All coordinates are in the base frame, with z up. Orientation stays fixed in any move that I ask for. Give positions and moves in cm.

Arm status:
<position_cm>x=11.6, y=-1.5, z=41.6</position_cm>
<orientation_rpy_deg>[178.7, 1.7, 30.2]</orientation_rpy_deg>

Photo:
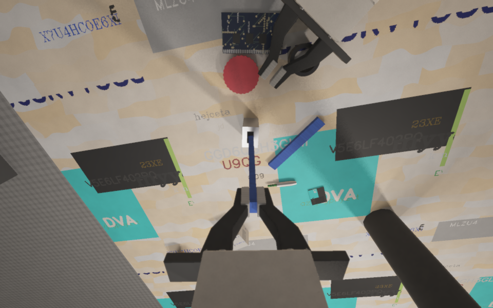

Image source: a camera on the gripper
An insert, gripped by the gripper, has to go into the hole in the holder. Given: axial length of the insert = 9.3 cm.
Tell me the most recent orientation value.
[178.7, 1.7, 30.2]
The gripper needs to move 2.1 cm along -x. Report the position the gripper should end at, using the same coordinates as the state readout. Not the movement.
x=9.5, y=-1.5, z=41.6
